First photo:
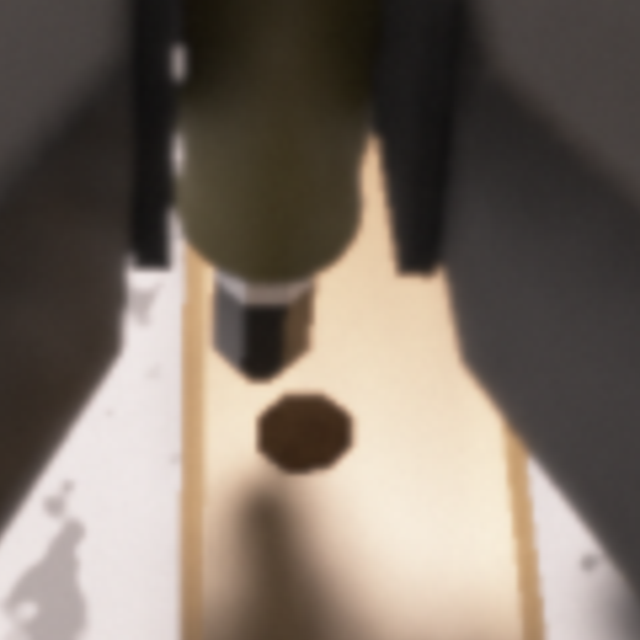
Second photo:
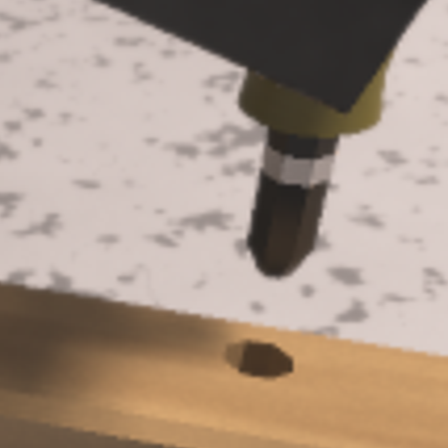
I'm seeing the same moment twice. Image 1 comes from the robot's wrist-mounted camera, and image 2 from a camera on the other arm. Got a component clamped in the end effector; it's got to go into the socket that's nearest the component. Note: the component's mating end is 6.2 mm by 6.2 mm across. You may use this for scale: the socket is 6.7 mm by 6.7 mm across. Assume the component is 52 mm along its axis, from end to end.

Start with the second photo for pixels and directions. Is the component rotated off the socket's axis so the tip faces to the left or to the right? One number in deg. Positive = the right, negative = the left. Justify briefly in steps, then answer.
Tip at (274, 270)
10 mm back along its center line: (293, 178)
If it were straight, that would be at (297, 175)
The difference has a component of 3.4 px to the left
At about 11.1 px/mm, that's 3.4 / 11.1 = 0.3 mm
Its back end leans asin(0.3 / 10) = 2° that way, so its tip points to the right
Answer: 2

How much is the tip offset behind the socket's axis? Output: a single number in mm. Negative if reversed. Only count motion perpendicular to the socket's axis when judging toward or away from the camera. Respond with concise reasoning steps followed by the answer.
The second photo: tip at (274, 270), socket at (258, 359)
The first photo: tip at (258, 364), socket at (304, 432)
Let g be the gap along the axis, d the offset away from the second photo's camera, and s the offset to the right in the second photo
s ≈ -0.6 mm
In the second photo it looks 8.7 mm out along the axis: 0.85 g + 0.52 d = 8.7
In the first photo it looks -2.8 mm across the axis (right is positive): -1.0 d + 0.08 s = -2.8
Solving: g = 8.6 mm, d = 2.8 mm
Answer: 2.8

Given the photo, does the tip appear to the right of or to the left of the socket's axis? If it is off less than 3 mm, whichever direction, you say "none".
none

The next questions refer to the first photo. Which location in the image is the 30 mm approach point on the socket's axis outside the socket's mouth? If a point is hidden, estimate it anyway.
(295, 135)

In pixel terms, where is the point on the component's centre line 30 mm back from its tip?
(278, 50)

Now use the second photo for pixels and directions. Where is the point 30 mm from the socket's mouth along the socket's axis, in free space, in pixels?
(332, 67)

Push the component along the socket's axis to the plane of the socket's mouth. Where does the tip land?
(255, 344)

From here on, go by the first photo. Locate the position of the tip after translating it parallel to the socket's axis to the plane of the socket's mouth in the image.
(263, 438)
